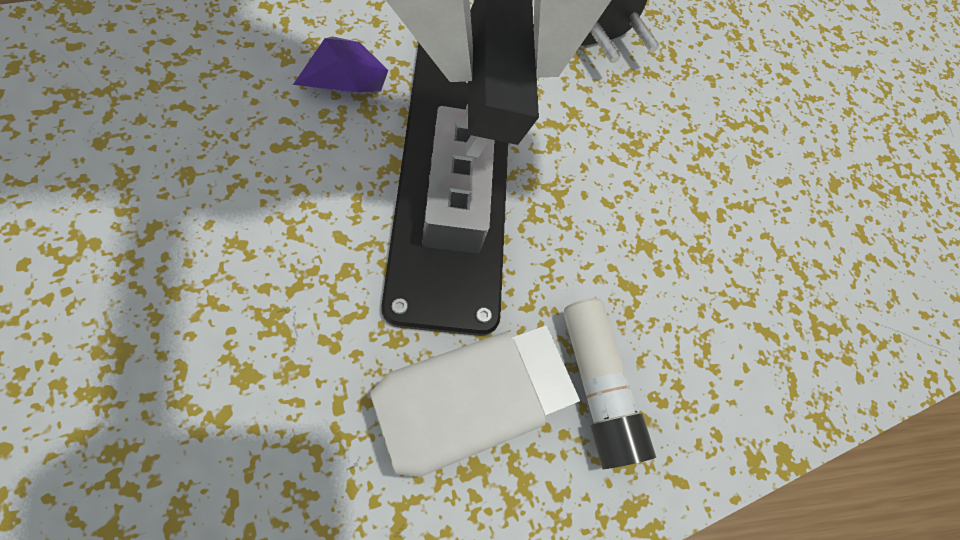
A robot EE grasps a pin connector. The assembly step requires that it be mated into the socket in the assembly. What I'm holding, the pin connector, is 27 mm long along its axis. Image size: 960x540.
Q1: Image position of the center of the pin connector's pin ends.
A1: (471, 113)
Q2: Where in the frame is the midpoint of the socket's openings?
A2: (462, 165)
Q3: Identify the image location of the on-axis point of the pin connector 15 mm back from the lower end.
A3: (491, 79)
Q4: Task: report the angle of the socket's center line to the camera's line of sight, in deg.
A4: 35
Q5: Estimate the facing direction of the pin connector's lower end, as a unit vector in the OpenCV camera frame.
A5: [-0.35, 0.32, 0.88]
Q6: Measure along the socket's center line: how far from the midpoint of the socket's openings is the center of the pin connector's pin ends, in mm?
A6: 17.6 mm
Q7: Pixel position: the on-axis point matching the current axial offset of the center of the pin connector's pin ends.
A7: (470, 129)
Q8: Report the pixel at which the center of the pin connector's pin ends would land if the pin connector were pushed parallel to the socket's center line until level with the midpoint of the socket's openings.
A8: (463, 150)
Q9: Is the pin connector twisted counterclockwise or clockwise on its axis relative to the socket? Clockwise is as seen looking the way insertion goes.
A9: counterclockwise
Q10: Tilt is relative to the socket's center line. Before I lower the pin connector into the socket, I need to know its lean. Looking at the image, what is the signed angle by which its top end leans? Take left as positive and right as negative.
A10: -11°
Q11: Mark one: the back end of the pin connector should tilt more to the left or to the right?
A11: left
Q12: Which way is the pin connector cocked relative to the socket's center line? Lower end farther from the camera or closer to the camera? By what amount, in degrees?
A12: 0°
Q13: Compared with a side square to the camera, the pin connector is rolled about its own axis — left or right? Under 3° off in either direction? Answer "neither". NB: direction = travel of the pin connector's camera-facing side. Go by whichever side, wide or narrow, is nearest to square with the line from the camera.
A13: right
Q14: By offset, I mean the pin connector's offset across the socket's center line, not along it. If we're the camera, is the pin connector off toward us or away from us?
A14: away from us
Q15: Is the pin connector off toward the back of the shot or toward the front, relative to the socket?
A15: Toward the back
